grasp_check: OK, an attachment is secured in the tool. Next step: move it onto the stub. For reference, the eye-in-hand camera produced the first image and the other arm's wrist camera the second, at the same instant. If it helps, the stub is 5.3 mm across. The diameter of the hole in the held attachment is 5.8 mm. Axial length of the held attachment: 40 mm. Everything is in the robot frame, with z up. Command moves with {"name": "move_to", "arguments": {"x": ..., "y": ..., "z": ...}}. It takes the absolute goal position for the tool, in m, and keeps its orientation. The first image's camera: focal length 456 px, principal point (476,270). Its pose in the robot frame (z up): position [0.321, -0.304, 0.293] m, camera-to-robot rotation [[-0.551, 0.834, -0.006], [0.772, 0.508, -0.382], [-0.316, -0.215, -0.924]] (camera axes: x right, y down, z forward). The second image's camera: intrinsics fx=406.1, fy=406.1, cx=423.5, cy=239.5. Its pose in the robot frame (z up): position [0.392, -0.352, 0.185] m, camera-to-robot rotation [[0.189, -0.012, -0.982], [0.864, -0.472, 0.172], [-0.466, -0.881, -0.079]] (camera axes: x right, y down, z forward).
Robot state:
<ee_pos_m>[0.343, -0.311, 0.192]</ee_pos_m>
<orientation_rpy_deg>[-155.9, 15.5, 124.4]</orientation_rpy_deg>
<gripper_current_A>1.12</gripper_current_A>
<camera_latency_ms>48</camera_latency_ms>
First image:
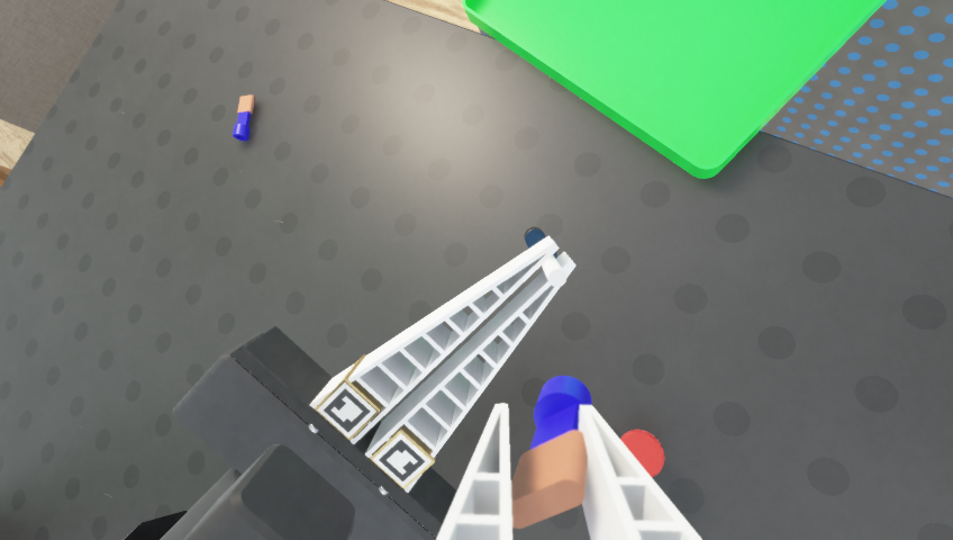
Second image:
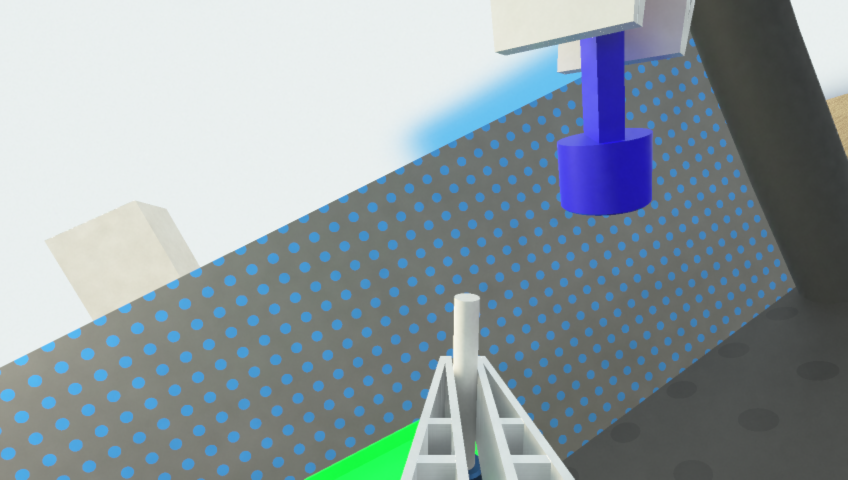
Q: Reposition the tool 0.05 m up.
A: {"name": "move_to", "arguments": {"x": 0.343, "y": -0.311, "z": 0.242}}

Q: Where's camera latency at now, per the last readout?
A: 48 ms

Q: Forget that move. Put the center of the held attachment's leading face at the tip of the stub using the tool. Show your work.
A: Now at [0.343, -0.311, 0.192]
Move by [-0.026, -0.021, -0.009]
x: 0.343 - 0.026 = 0.317
y: -0.311 - 0.021 = -0.332
z: 0.192 - 0.009 = 0.183
Final answer: {"name": "move_to", "arguments": {"x": 0.317, "y": -0.332, "z": 0.183}}
